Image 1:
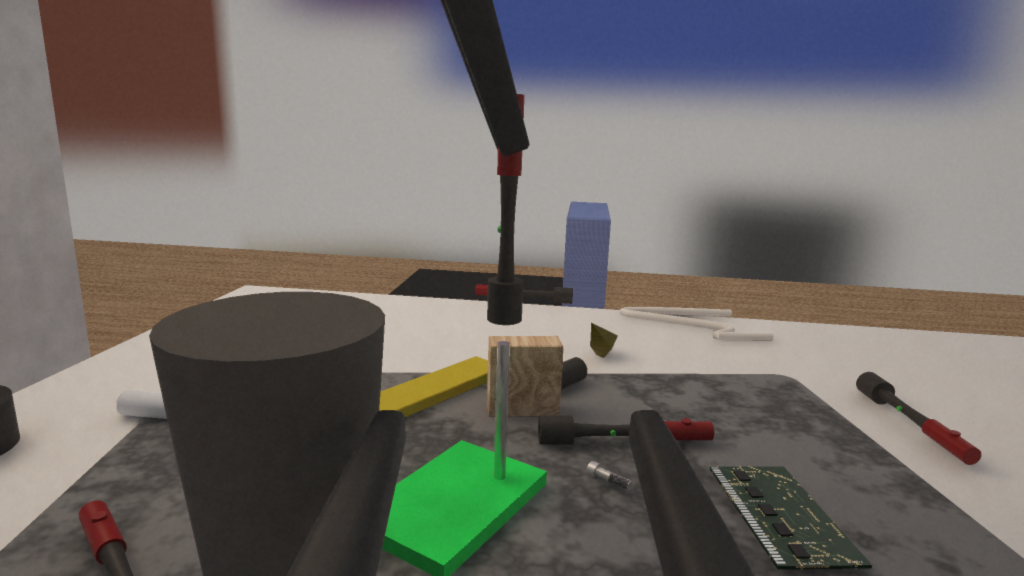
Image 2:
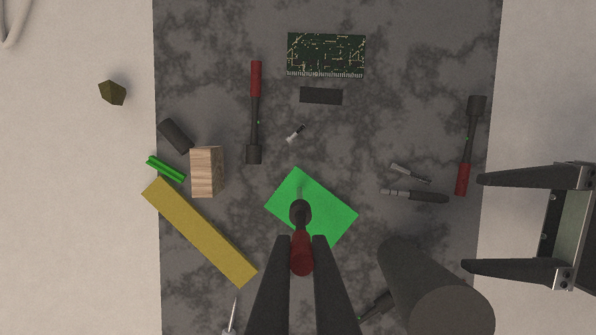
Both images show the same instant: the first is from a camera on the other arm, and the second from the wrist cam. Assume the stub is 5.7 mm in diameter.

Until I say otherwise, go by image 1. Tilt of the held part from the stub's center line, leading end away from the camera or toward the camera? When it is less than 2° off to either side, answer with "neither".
neither
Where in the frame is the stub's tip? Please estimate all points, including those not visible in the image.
(503, 343)
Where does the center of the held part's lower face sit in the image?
(504, 320)
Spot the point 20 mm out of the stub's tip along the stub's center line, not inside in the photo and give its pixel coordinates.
(505, 300)
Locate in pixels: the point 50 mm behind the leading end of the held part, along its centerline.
(508, 207)
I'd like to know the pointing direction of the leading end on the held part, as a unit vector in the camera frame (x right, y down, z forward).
[-0.03, 0.97, 0.25]
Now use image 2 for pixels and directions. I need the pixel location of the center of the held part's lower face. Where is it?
(300, 209)
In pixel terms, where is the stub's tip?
(299, 205)
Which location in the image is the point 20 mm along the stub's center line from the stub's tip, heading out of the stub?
(300, 212)
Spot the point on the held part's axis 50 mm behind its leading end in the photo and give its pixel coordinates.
(300, 230)
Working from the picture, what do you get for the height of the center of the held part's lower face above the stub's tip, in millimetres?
10.9 mm
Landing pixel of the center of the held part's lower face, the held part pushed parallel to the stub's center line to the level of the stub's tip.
(300, 205)
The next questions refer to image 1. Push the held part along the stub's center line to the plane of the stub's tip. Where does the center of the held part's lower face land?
(503, 343)
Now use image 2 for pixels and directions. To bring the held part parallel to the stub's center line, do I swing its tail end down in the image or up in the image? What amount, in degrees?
0°
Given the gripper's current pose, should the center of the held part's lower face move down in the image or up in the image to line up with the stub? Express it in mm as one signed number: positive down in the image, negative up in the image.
0.0
